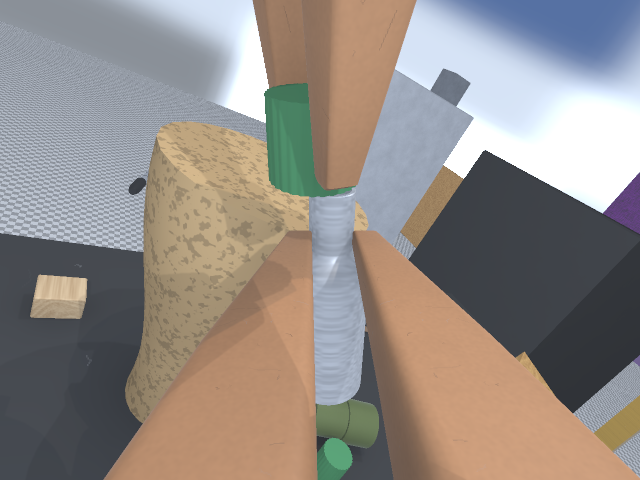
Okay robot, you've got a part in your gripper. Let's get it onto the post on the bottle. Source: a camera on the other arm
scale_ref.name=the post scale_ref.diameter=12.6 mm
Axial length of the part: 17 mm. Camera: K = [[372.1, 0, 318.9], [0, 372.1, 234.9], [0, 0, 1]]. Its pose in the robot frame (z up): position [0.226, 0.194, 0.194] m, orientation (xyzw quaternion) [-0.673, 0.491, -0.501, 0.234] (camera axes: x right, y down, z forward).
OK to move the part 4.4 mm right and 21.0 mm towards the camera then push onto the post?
Not yet. That move goes the wrong way. Swing the part's rear end 6.8 degrees away from the camera, pivoting on its leading end. Move the part 4.4 mm right and 21.0 mm away from the camera. Then push it straight on.
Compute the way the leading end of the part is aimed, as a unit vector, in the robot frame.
[0.12, -0.42, -0.90]
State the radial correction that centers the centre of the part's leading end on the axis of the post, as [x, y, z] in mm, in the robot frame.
[21.0, -4.0, 1.9]
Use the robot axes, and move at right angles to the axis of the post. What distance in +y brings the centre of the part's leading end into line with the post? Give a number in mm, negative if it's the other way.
-4.0
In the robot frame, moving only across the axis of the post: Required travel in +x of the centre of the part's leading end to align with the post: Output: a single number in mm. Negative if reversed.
21.0
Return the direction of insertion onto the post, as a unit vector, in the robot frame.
[0.00, -0.43, -0.90]
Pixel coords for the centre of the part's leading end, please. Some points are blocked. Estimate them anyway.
(314, 177)
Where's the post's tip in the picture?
(332, 189)
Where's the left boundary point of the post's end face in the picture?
(309, 188)
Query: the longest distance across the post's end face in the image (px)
47
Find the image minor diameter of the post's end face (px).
15
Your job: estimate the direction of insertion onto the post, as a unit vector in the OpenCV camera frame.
[-0.01, 0.90, 0.43]
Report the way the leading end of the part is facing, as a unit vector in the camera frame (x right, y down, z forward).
[-0.02, 0.85, 0.53]
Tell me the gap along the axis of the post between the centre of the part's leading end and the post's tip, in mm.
9.4
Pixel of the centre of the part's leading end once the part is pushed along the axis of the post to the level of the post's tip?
(313, 219)
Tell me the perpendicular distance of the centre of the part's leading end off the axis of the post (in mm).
21.4
